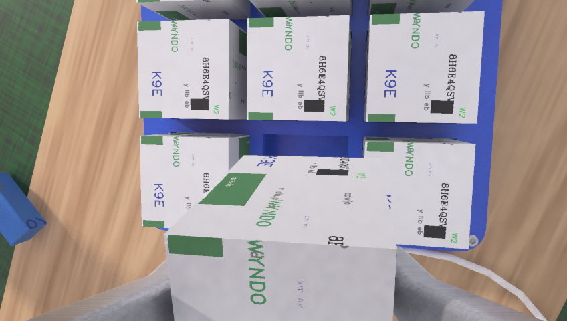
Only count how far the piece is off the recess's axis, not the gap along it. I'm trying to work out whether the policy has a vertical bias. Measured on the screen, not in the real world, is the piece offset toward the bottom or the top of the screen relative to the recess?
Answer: Bottom
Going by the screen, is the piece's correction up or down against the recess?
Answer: The correction is up on the screen.
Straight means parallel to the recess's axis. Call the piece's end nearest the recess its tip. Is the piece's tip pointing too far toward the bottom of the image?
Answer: No
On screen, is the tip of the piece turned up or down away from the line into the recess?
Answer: up
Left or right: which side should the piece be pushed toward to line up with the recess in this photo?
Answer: left
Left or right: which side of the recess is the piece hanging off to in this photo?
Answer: right
